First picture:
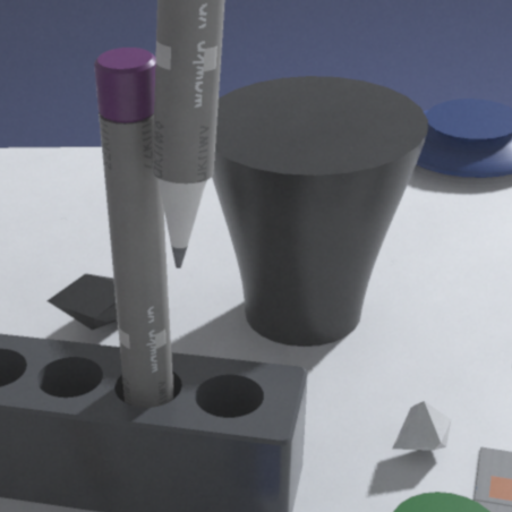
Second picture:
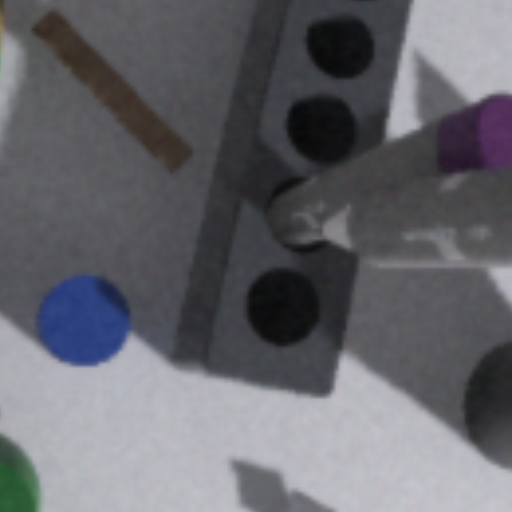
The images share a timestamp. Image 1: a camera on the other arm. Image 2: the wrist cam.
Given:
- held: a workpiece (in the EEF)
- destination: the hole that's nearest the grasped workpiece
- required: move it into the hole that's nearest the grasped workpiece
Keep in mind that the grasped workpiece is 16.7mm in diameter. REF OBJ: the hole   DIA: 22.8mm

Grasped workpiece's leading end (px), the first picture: (178, 267)
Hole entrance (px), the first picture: (229, 395)
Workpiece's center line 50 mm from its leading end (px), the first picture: (186, 92)
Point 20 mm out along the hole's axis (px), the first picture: (229, 346)
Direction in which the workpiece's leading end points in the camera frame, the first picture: [-0.02, 0.82, 0.58]
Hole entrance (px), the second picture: (283, 306)
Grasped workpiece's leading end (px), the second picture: (318, 231)
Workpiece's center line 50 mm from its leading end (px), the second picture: (444, 221)
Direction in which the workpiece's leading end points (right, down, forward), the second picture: [-0.49, -0.08, 0.87]
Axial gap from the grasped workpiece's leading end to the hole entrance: 57 mm
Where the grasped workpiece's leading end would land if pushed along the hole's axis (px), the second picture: (247, 255)
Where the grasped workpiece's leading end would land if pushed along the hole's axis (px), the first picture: (184, 417)
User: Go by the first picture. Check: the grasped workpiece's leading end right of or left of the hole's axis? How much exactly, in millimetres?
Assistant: Left, 15 mm
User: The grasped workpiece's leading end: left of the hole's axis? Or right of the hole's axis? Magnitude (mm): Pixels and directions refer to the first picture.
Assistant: Left, 15 mm
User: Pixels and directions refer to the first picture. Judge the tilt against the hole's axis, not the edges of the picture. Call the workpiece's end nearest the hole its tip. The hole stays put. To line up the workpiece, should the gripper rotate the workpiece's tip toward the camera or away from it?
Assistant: Rotate the tip 6° away from the camera.
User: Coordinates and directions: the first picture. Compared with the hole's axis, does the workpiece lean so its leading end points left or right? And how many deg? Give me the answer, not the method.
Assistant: Left, 5°
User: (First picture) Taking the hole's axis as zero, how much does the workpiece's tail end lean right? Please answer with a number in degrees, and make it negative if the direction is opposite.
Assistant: 5
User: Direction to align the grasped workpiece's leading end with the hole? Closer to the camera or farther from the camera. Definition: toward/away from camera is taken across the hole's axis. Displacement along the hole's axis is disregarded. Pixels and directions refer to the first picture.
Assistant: Farther
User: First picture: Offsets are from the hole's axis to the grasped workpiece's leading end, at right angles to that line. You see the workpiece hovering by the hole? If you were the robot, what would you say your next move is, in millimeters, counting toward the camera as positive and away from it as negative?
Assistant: -11 mm
